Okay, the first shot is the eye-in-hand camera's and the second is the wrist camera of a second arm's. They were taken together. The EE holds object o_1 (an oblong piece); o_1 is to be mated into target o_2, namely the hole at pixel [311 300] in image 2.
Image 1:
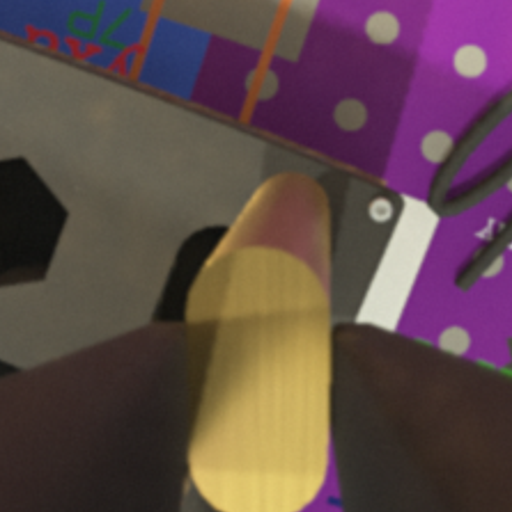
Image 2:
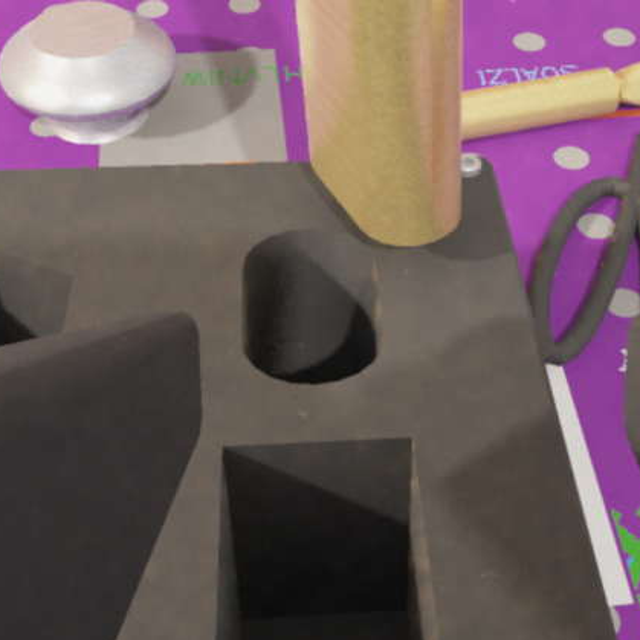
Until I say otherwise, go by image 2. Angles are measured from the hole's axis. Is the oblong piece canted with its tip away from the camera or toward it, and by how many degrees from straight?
Tip away from the camera, 3°
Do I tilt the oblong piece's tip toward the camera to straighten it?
Yes.
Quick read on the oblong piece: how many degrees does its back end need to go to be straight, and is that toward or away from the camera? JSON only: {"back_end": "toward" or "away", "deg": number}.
{"back_end": "away", "deg": 3}
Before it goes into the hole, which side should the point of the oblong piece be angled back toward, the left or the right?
It should be angled back toward the left.
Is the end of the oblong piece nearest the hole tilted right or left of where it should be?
right
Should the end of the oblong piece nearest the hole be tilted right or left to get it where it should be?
left
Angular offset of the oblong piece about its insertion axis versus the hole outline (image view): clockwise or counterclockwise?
counterclockwise
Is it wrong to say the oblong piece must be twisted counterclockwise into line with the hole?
Yes
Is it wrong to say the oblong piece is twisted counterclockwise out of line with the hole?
No
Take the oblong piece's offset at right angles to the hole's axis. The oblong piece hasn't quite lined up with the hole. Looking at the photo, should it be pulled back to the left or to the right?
It should be pulled back to the left.
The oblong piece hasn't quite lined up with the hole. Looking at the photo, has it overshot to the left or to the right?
It has overshot to the right.
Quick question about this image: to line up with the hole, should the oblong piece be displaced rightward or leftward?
It should be displaced leftward.
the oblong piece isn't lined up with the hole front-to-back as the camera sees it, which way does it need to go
forward, toward the camera
